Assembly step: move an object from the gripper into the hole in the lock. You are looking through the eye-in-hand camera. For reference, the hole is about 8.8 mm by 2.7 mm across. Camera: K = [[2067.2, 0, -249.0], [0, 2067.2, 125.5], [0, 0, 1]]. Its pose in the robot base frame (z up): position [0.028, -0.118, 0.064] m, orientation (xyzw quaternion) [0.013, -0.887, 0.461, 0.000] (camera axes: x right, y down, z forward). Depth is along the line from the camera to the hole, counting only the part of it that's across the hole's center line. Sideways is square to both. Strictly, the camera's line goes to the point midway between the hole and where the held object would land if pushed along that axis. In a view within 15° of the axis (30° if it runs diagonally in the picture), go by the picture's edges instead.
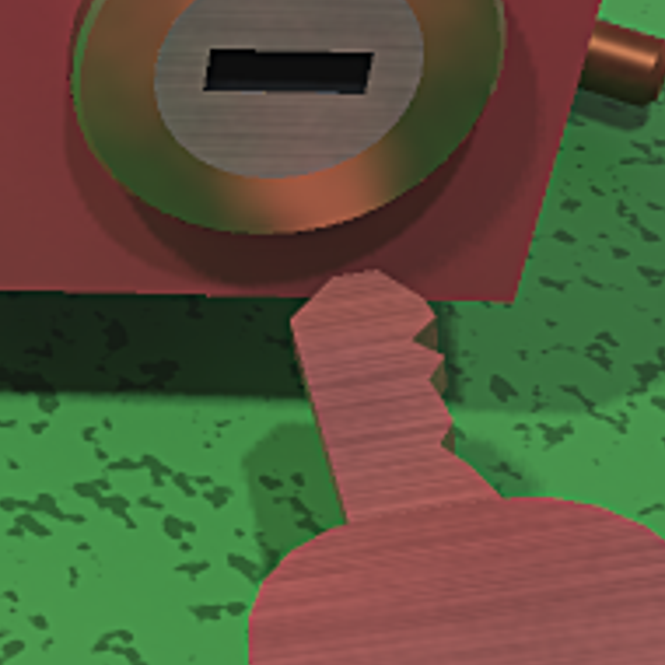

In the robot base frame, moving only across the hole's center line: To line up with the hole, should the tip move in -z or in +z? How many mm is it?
13 mm +z

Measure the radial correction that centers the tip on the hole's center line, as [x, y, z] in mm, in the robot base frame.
[5.7, 0.0, 13.5]

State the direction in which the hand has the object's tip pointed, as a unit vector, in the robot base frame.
[0.00, -1.00, 0.00]

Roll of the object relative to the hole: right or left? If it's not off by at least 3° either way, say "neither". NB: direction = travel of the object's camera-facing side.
Left

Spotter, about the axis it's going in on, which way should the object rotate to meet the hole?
Clockwise

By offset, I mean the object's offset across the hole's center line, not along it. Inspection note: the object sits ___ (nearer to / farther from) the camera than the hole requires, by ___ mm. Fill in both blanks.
Farther from, 15 mm

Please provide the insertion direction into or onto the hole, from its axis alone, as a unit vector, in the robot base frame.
[0.00, -1.00, 0.00]

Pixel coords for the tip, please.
[356, 289]

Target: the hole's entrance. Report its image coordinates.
[288, 71]

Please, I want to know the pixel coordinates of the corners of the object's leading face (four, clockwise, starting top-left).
[332, 277], [377, 270], [380, 300], [335, 308]

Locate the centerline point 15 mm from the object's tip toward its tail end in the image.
[419, 476]

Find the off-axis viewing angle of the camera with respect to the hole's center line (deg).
36

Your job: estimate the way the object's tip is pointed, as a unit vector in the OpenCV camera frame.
[0.02, -0.57, 0.82]

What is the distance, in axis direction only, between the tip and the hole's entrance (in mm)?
2

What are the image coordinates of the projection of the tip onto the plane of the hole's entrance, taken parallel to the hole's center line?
[348, 267]
